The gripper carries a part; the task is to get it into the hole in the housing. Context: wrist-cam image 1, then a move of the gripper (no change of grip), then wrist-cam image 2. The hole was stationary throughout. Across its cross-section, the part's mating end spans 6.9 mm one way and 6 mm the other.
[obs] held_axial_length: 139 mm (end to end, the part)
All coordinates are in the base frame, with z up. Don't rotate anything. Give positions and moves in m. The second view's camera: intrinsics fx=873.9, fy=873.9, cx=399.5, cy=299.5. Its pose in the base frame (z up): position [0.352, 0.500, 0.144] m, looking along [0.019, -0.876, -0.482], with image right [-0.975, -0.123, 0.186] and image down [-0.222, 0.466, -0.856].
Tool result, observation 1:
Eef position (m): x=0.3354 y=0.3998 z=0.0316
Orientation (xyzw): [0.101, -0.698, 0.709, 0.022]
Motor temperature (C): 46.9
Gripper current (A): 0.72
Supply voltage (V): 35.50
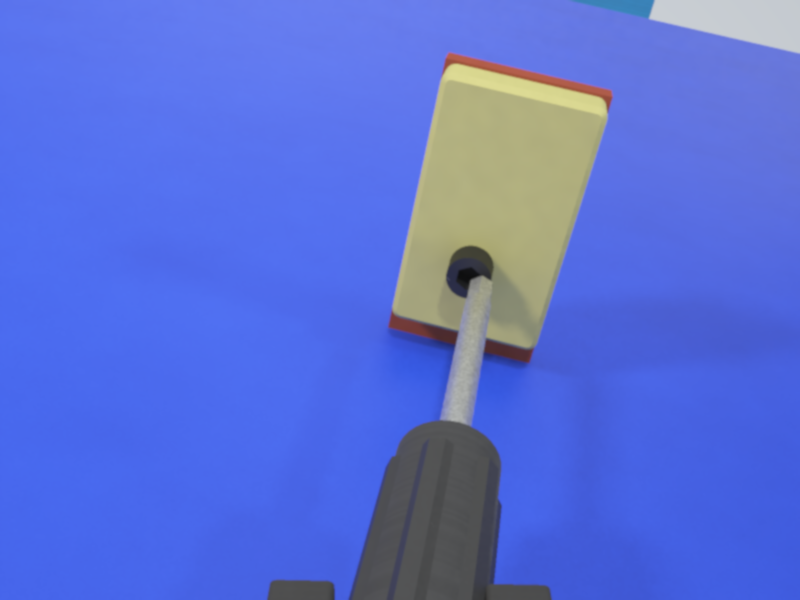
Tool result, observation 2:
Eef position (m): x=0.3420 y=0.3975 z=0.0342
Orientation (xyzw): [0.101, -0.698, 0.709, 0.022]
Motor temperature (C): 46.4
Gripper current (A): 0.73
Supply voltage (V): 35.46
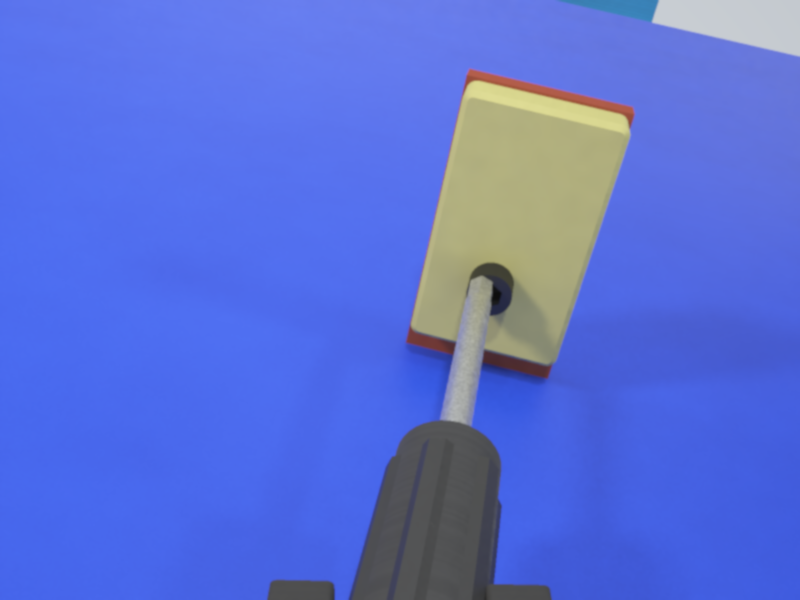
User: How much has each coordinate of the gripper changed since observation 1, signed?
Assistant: x=0.0066 y=-0.0023 z=0.0026
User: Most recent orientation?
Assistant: [0.101, -0.698, 0.709, 0.022]
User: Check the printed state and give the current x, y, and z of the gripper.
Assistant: x=0.3420 y=0.3975 z=0.0342
